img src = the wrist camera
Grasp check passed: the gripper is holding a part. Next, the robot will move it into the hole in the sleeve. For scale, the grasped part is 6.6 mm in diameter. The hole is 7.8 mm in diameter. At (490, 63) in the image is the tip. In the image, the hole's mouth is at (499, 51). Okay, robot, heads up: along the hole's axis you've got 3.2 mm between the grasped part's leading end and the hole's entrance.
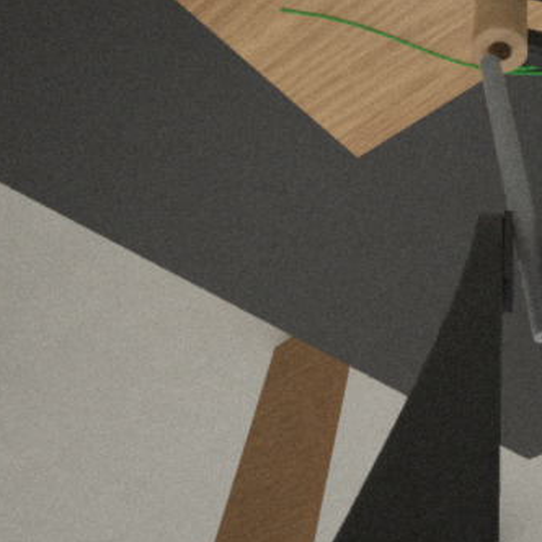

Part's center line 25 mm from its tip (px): (502, 119)
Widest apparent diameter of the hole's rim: 25 px
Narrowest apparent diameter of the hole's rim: 19 px
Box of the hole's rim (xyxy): [487, 41, 512, 60]
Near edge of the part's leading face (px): (490, 54)
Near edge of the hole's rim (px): (500, 41)
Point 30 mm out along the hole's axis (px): (497, 119)
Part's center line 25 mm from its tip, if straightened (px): (487, 119)
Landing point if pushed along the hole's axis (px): (490, 56)
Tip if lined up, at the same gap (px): (499, 57)
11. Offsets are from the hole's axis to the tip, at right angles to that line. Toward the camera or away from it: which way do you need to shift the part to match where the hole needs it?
Toward
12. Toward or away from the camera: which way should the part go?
Toward the camera
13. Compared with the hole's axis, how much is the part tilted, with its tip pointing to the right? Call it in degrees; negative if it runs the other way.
-10
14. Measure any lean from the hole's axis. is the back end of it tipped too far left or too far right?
right
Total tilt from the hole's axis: 10°
